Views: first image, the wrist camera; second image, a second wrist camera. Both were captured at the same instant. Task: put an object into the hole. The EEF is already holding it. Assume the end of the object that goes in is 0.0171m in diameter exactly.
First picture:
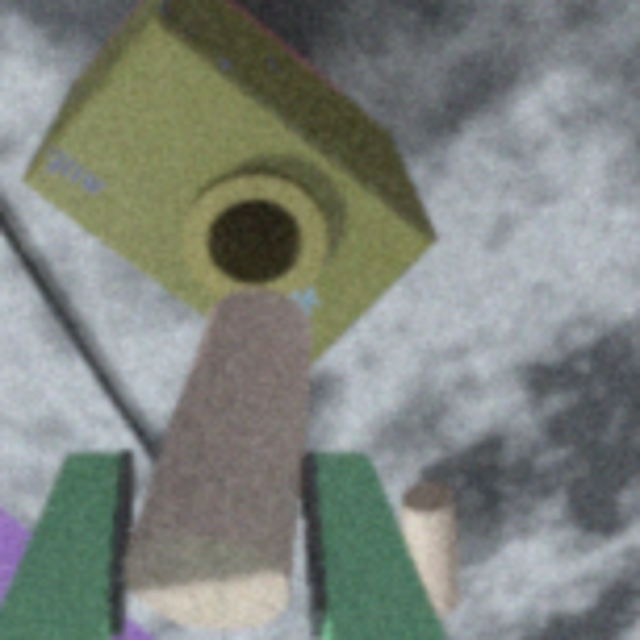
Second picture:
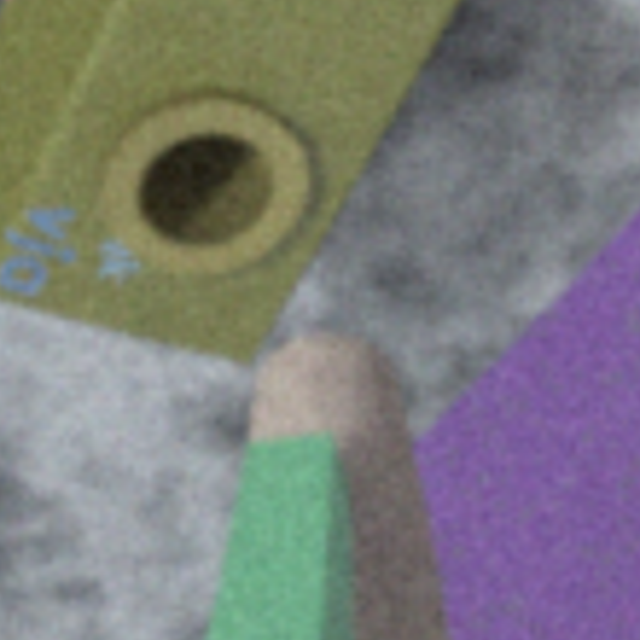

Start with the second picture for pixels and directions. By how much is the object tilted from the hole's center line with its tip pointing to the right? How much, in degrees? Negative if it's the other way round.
9.9
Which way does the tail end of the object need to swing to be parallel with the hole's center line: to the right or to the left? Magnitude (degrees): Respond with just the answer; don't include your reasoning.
9.9° right
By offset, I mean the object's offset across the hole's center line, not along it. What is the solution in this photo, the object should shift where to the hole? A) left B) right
A
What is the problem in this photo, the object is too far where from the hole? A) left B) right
B
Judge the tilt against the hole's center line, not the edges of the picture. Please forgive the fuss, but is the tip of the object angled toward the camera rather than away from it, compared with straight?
No
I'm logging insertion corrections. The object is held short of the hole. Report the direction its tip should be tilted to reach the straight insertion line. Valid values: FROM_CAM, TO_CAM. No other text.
TO_CAM
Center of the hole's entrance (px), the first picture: [254, 242]
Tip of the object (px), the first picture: [259, 328]
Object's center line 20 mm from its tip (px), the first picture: [238, 429]
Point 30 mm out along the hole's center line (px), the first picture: [258, 326]
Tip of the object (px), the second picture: [327, 391]
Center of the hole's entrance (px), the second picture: [205, 191]
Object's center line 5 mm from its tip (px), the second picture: [329, 421]
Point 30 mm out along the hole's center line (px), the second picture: [250, 343]
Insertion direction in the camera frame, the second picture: [-0.24, -0.43, 0.87]
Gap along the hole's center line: 41.1 mm
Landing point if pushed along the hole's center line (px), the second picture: [252, 175]
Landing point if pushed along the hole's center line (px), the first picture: [253, 211]
